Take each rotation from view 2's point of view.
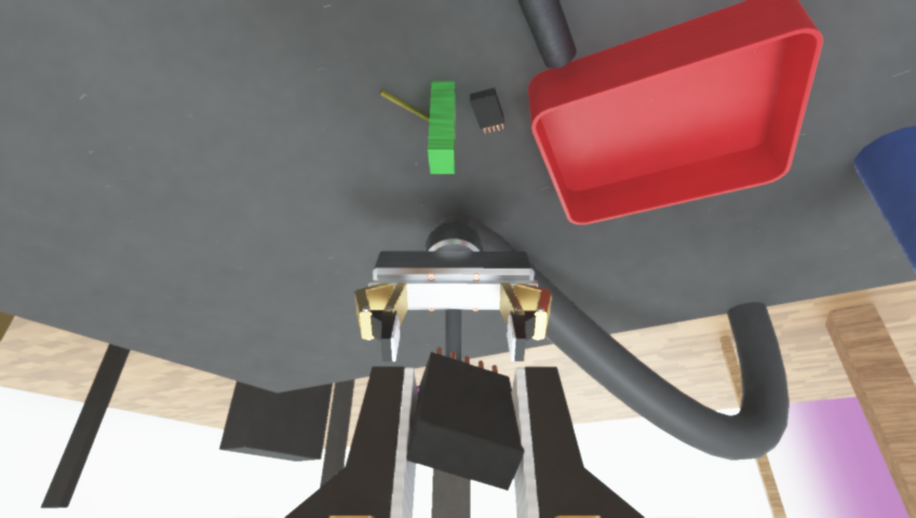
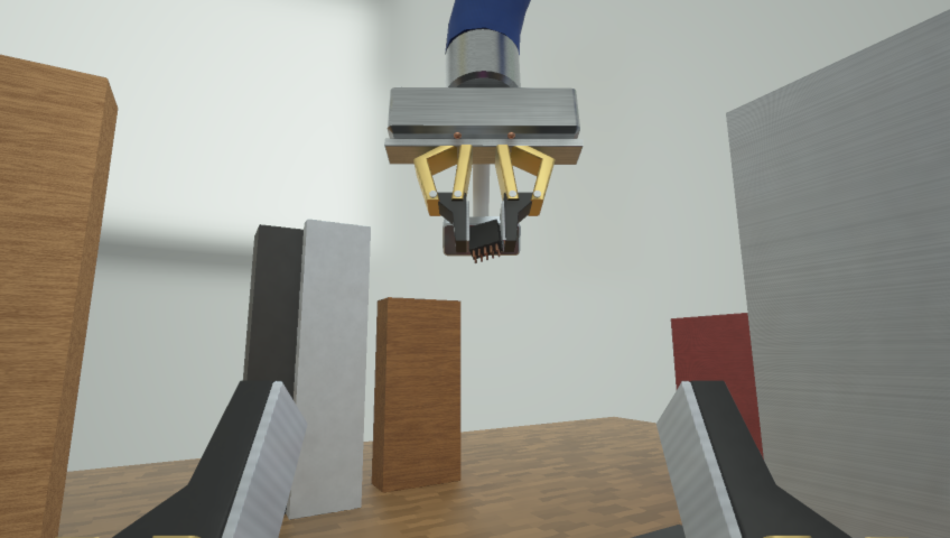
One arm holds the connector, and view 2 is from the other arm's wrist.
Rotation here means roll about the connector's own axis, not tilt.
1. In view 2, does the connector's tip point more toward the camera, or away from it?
toward
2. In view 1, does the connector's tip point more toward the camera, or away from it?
away
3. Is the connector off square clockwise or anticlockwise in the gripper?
anticlockwise
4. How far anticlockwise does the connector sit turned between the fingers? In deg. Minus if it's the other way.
18.9
